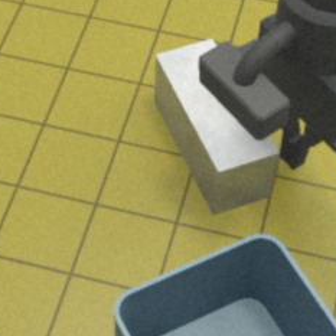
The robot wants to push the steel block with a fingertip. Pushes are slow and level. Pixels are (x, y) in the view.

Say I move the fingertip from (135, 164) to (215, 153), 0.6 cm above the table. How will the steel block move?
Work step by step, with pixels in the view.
In the view, it goes mostly right.
The center of mass is at (212, 125). Projected to the push's height, it's at (210, 143).
The push's line passes below the center of mass.
Pushing right, below the center of mass, turns it counterclockwise.
Answer: It slides, and turns counterclockwise by about 15° (seen from above).
